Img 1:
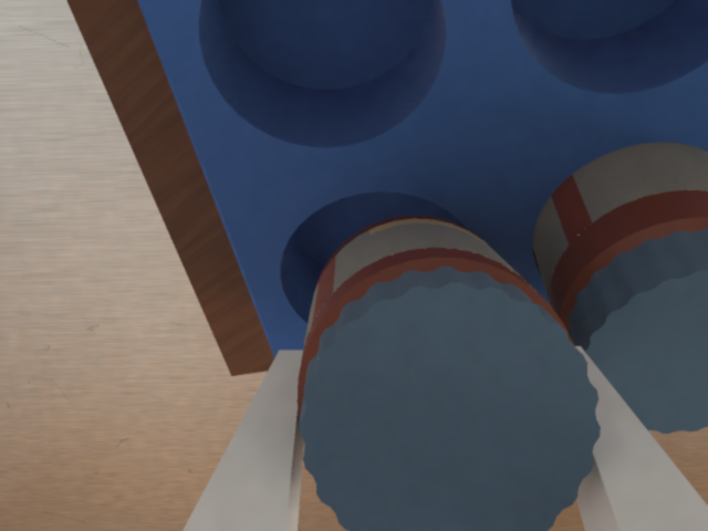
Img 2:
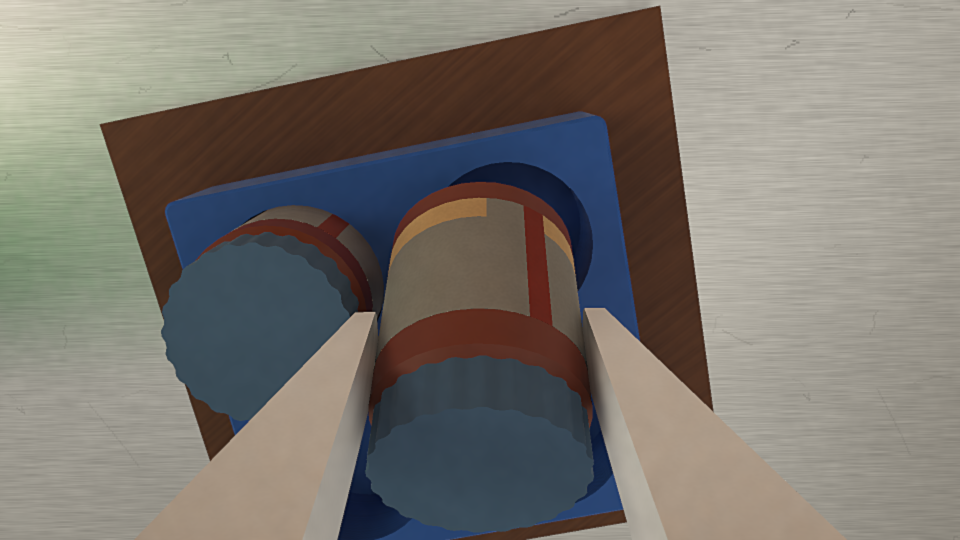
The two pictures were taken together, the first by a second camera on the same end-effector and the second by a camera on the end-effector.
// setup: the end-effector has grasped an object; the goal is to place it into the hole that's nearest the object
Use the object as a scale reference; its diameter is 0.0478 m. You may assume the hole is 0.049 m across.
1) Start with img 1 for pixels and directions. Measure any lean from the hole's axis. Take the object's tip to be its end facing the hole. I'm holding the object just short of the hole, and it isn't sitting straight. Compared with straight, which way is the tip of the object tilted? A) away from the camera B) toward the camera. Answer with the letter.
A

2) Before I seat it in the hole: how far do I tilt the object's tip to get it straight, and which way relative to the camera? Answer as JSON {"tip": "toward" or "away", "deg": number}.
{"tip": "toward", "deg": 28}

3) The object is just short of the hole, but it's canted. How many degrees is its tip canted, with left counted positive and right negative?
+2°

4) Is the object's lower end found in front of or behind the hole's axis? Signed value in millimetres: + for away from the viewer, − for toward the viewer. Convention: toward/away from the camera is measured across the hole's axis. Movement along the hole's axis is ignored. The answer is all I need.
3

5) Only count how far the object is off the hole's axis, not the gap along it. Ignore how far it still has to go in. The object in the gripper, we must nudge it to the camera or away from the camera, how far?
To the camera, 3 mm.
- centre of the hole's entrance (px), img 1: (380, 275)
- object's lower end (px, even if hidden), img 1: (413, 314)
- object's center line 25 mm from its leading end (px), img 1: (422, 345)
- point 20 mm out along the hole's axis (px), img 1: (382, 331)
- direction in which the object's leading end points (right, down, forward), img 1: [-0.01, -0.19, 0.98]
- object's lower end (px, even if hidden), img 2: (482, 250)
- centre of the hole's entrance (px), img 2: (507, 247)
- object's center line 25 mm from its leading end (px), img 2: (481, 317)
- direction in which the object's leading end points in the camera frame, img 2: [0.01, -0.67, 0.74]
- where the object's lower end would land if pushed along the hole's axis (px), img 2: (482, 240)
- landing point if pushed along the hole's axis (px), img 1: (409, 281)

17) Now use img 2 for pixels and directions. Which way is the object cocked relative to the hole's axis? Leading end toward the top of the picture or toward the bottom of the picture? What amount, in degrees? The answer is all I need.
28° up
